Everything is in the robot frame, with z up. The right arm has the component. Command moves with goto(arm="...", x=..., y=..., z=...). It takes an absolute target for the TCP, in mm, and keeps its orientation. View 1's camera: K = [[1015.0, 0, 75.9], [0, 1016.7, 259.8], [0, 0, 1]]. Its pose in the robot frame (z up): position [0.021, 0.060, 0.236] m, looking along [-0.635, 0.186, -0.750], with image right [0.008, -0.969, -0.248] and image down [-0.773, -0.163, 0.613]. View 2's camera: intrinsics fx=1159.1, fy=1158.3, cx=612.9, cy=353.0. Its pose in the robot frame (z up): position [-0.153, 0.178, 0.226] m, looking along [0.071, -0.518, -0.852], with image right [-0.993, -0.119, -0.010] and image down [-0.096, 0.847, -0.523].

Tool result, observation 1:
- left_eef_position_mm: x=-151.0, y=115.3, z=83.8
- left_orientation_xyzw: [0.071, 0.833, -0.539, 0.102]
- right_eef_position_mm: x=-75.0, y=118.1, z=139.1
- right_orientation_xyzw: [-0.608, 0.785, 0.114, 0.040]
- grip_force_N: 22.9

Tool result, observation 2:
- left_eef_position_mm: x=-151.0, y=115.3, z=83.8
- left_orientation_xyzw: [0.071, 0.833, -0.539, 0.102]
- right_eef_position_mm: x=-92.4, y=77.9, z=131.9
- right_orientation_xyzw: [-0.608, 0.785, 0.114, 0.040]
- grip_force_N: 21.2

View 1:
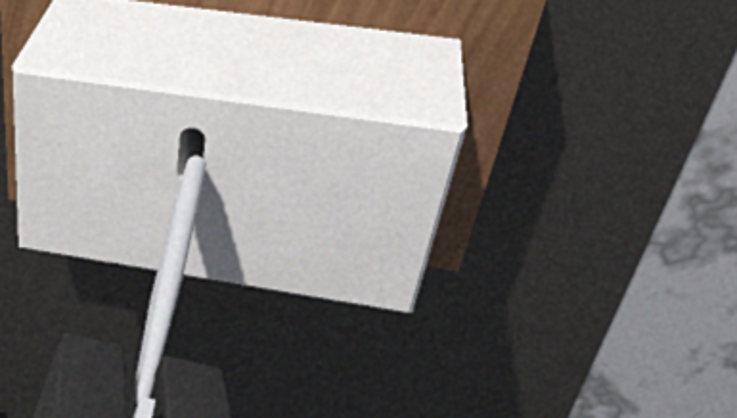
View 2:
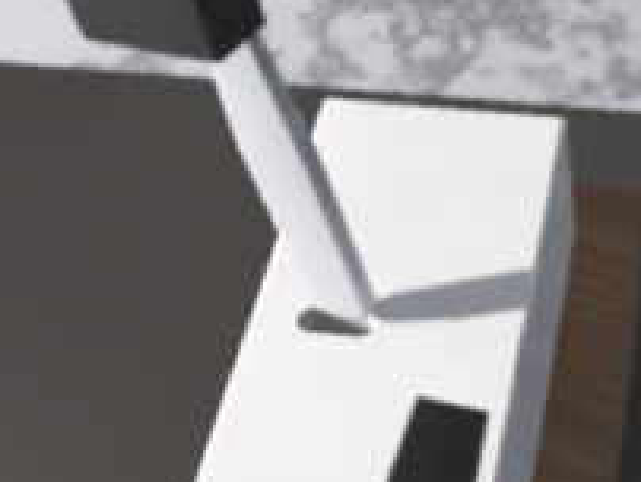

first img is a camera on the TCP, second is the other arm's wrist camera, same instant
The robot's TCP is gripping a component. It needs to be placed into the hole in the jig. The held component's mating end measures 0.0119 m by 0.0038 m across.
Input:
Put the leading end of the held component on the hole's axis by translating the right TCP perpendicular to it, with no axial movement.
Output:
goto(arm="right", x=-90.0, y=78.9, z=131.9)
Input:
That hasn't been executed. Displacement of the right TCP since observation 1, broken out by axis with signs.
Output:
x=-17.4, y=-40.2, z=-7.2
